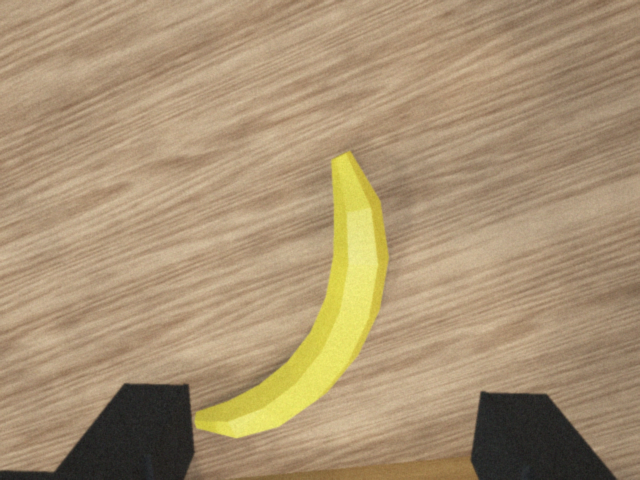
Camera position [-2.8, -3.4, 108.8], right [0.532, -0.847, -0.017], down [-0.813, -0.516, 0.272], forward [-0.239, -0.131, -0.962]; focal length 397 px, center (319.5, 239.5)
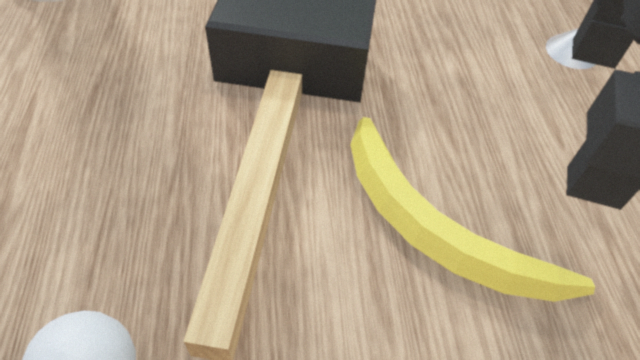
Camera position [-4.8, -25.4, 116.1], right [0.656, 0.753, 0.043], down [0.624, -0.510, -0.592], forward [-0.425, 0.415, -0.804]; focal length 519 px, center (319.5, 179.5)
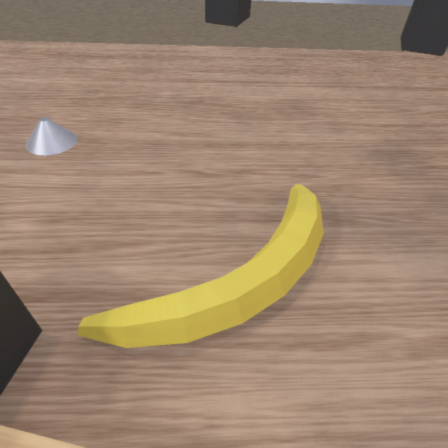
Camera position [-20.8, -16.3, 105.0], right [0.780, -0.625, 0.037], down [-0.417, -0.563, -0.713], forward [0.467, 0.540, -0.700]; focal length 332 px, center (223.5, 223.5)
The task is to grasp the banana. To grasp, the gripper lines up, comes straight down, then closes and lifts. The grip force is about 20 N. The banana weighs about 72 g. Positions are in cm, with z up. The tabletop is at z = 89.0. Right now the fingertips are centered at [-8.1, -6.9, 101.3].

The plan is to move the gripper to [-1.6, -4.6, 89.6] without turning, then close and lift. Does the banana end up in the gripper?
No.
